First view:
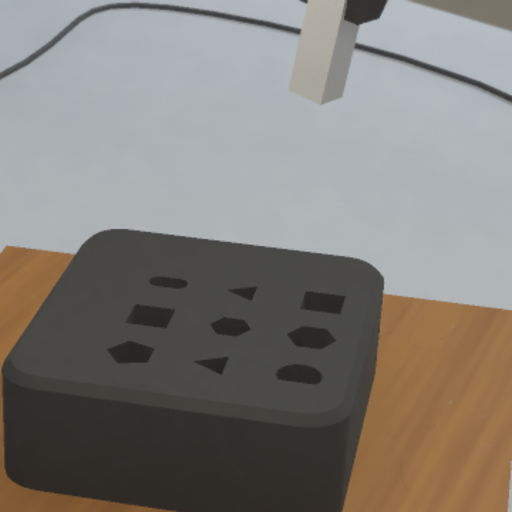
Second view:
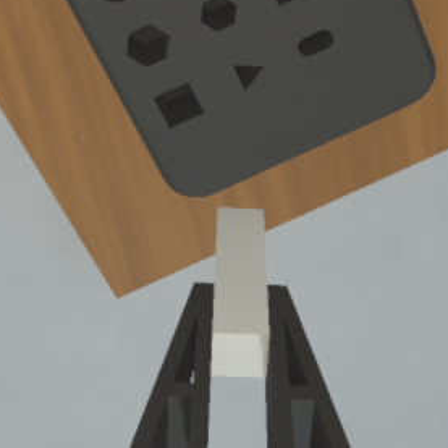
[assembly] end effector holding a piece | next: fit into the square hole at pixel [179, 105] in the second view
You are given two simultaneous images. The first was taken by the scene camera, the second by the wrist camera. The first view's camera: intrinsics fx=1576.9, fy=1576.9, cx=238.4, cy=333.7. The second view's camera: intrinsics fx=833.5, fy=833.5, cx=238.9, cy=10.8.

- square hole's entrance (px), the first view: [322, 302]
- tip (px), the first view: [315, 93]
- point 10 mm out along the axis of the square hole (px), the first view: [326, 258]
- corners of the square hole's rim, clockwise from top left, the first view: [306, 291], [345, 296], [340, 314], [299, 308]
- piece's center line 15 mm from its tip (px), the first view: [332, 20]
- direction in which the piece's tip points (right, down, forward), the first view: [-0.19, 0.85, 0.50]
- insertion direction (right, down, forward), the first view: [-0.05, 0.88, 0.48]
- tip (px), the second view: [239, 227]
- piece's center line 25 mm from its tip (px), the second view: [239, 336]
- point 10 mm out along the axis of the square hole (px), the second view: [182, 126]
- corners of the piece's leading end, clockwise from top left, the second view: [217, 207], [263, 209], [261, 246], [216, 245]
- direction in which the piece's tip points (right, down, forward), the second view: [0.00, -0.38, 0.92]
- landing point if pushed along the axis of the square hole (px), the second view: [212, 116]
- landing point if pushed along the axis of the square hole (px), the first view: [301, 286]
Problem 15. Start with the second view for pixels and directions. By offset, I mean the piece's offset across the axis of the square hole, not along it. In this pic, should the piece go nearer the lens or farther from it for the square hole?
Nearer
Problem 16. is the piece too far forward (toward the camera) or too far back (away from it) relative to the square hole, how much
too far back, 4.3 mm
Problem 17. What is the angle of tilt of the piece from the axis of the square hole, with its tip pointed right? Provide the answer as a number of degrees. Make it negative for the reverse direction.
8
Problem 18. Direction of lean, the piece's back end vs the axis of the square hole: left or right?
left
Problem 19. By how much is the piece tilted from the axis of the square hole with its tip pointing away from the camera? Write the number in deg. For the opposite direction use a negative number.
-2
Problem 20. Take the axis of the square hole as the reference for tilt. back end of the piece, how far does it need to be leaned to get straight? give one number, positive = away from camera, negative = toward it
-2°
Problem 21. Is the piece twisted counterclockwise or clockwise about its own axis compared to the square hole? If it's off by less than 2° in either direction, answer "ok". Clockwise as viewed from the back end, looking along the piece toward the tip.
clockwise
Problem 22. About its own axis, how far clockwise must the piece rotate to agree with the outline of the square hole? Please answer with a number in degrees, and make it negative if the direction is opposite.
-25
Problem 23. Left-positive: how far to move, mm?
6.6 mm
